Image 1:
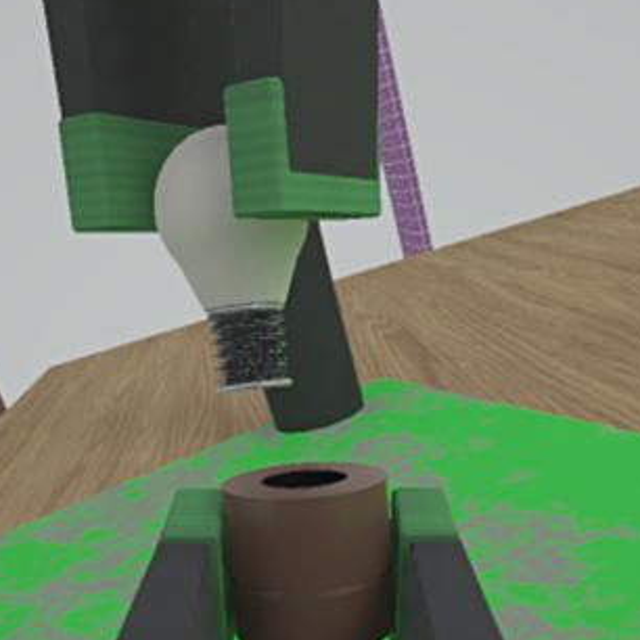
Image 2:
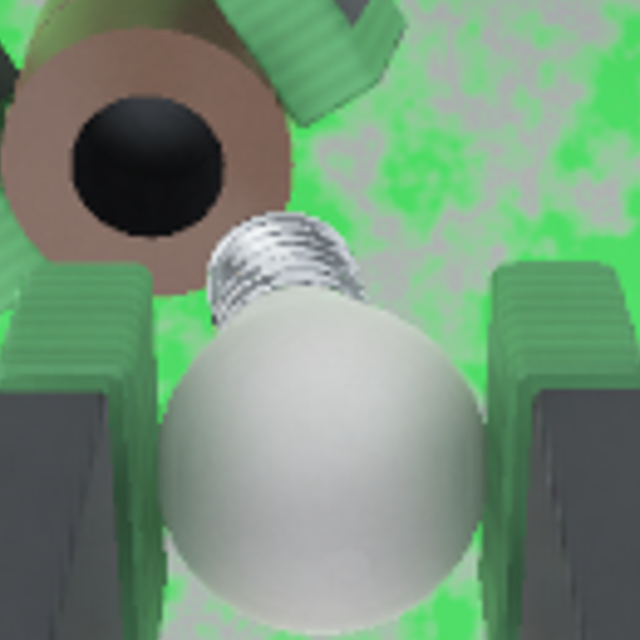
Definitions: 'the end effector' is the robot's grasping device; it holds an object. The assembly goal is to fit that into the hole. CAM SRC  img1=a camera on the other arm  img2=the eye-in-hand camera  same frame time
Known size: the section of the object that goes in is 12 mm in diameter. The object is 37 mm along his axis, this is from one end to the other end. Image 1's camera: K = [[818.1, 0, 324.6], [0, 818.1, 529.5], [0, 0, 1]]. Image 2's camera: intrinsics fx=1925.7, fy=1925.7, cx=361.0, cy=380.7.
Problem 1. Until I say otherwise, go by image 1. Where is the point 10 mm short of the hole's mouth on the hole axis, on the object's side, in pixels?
[299, 409]
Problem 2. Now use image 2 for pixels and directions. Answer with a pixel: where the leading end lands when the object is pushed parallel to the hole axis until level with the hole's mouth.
[278, 208]
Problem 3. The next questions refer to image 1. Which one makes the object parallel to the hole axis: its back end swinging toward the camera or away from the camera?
toward
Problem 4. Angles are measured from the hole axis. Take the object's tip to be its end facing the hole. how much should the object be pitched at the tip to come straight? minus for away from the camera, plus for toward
-6°
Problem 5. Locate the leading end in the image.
[254, 388]
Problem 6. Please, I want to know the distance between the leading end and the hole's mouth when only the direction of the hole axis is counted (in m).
0.0123 m
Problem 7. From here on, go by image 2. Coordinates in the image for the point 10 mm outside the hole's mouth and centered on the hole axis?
[141, 219]
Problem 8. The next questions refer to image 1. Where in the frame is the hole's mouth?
[304, 478]
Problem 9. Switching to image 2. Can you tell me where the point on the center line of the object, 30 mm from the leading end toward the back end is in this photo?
[330, 503]
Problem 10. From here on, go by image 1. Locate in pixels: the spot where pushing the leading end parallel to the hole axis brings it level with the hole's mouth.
[261, 468]
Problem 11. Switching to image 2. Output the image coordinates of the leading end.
[280, 274]
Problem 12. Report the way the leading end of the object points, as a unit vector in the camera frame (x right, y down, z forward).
[-0.14, -0.54, 0.83]
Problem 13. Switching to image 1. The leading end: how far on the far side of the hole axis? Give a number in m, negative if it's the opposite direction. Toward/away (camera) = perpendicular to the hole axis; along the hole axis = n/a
0.0095
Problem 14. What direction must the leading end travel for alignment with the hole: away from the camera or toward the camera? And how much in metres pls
toward, 0.0095 m
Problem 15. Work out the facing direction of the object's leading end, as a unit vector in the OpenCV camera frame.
[0.11, 0.98, 0.17]
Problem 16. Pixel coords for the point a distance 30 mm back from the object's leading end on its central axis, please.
[228, 180]
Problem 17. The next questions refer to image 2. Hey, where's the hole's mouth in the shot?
[147, 168]
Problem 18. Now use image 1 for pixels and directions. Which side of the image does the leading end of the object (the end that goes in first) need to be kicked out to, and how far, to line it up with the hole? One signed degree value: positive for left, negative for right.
2°
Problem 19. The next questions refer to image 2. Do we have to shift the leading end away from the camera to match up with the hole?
no
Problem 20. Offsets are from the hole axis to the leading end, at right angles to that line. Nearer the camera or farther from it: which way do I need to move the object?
Nearer the camera.
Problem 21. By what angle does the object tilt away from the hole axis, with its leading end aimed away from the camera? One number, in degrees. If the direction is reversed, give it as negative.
-3
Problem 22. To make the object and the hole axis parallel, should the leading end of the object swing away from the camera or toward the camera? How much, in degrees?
away, 3°
